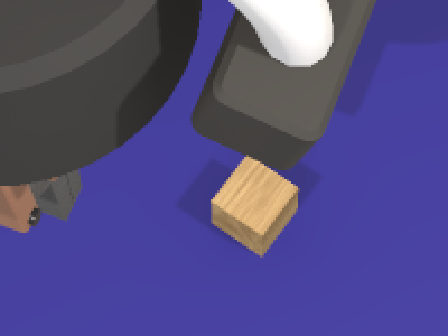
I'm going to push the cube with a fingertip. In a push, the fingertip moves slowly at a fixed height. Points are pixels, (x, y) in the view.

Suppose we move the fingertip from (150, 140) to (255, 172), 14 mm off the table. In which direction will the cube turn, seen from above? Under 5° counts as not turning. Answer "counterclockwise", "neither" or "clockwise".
clockwise
